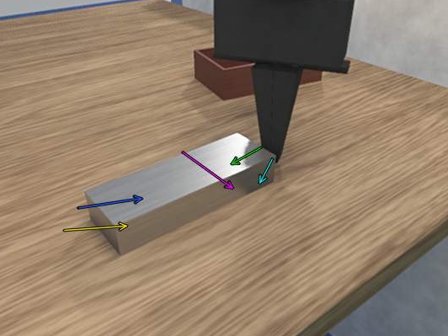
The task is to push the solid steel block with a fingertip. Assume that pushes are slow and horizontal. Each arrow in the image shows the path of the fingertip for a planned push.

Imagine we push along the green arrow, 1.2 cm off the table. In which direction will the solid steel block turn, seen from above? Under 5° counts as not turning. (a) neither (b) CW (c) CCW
a
